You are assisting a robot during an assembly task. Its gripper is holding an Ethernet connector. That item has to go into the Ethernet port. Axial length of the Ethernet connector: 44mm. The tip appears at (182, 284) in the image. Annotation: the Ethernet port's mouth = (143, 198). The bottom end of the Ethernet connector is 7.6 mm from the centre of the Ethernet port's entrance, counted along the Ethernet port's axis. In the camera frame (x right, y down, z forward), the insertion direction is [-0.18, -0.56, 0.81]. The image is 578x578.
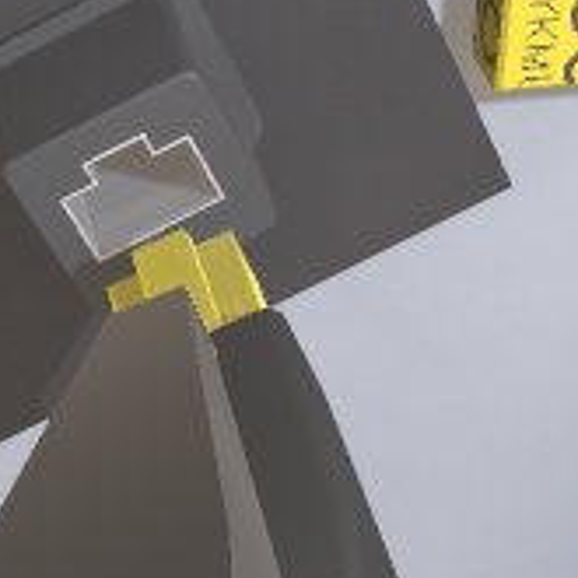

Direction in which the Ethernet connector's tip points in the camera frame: [-0.19, -0.57, 0.80]
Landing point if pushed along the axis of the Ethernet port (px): (167, 236)
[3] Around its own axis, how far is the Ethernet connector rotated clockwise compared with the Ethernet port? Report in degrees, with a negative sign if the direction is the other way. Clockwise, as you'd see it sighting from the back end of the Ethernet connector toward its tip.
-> +2.3
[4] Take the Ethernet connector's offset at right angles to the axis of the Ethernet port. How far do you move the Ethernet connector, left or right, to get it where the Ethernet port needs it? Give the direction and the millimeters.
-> 1.1 mm left
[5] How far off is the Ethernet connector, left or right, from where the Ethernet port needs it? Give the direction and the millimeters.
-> 1.1 mm right
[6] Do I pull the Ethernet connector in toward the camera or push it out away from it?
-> Pull it in toward the camera, 4.6 mm.
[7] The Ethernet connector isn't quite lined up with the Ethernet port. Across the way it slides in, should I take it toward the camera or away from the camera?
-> toward
